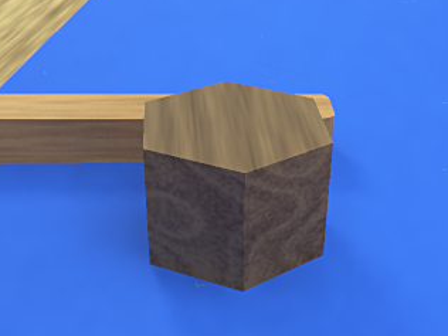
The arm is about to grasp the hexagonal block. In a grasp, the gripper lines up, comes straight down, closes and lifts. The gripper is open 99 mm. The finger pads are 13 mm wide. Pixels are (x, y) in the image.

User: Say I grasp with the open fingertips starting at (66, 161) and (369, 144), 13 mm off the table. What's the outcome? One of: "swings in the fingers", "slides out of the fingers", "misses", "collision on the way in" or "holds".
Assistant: slides out of the fingers
